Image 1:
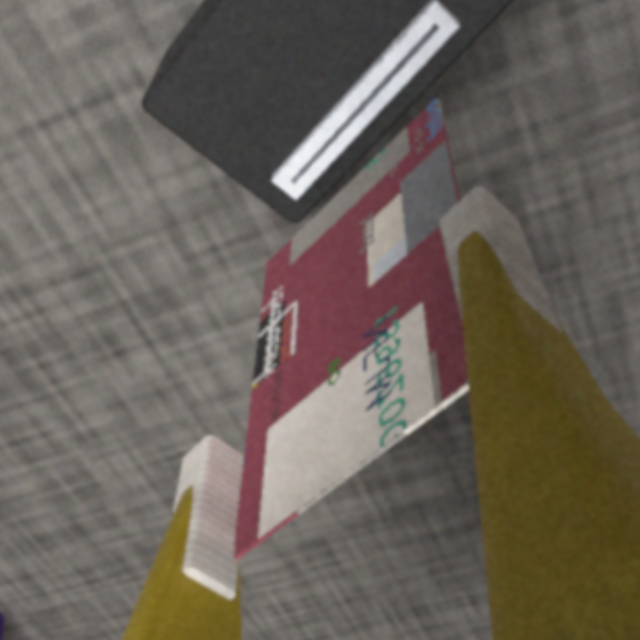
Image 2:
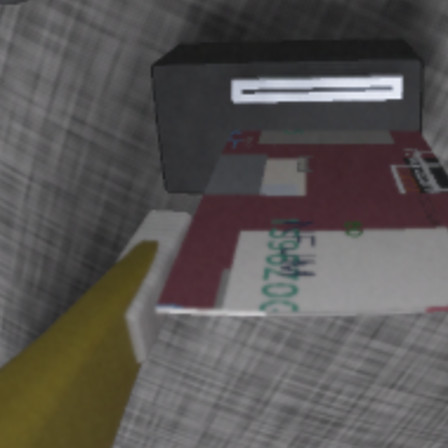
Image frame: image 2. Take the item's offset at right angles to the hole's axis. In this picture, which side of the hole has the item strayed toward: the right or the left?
It has strayed toward the right.

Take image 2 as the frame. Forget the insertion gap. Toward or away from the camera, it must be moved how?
Toward the camera

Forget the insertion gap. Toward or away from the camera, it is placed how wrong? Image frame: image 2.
Too far away from the camera

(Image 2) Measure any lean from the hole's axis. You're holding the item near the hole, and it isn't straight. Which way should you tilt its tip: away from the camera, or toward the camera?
toward

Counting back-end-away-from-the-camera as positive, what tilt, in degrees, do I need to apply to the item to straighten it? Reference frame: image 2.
2 degrees

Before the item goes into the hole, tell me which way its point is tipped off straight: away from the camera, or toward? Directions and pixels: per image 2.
Away
